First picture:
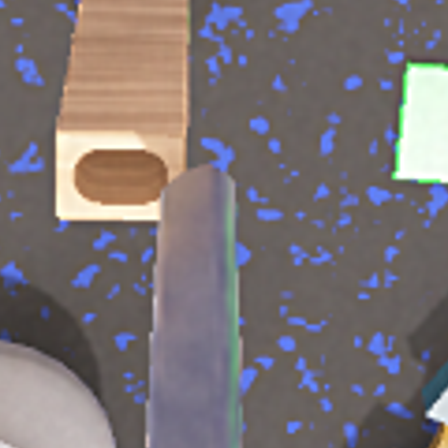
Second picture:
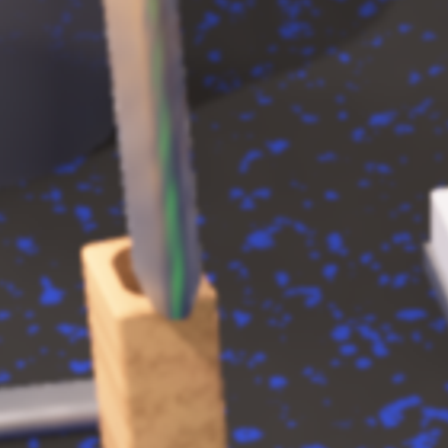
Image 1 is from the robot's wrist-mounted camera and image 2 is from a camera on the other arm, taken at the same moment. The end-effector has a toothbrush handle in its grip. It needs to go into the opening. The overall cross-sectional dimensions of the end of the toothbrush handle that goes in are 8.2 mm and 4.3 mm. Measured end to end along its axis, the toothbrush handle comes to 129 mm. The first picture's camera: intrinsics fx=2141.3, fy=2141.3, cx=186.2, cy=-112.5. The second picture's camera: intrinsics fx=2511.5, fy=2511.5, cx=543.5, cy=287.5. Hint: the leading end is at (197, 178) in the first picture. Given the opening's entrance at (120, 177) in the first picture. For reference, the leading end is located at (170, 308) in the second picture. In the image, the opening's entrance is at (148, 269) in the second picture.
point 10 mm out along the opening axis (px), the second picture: (140, 182)
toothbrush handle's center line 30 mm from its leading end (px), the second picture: (143, 28)
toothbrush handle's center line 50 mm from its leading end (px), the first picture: (194, 424)

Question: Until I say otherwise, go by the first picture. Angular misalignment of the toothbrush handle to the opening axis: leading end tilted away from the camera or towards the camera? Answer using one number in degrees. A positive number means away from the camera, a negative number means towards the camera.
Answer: -1
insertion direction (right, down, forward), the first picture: [0.01, -0.27, 0.96]
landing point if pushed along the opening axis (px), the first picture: (197, 177)

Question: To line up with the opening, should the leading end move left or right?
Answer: left

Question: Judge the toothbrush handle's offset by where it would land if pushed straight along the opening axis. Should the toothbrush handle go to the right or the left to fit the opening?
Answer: It should go to the left.
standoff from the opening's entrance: 0.3 mm

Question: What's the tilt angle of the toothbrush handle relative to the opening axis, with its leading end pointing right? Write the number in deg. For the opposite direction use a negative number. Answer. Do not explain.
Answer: 0
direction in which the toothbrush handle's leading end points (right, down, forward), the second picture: [0.00, 0.84, 0.54]

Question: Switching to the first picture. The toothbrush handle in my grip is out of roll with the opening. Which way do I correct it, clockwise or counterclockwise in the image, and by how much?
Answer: Clockwise, by 20°.

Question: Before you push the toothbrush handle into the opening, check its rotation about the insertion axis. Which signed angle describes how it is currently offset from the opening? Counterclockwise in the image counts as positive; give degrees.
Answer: +20°
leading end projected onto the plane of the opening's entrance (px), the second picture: (171, 311)
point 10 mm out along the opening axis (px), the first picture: (116, 216)

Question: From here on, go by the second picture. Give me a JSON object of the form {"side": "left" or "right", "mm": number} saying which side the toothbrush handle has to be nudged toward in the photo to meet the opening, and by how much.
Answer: {"side": "left", "mm": 1.9}
